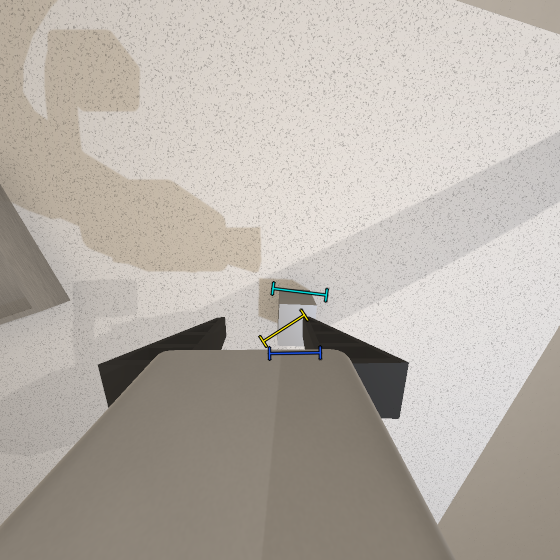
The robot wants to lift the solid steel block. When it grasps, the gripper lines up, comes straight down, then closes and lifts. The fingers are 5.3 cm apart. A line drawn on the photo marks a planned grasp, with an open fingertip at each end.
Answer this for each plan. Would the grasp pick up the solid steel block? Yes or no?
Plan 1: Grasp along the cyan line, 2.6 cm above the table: Yes
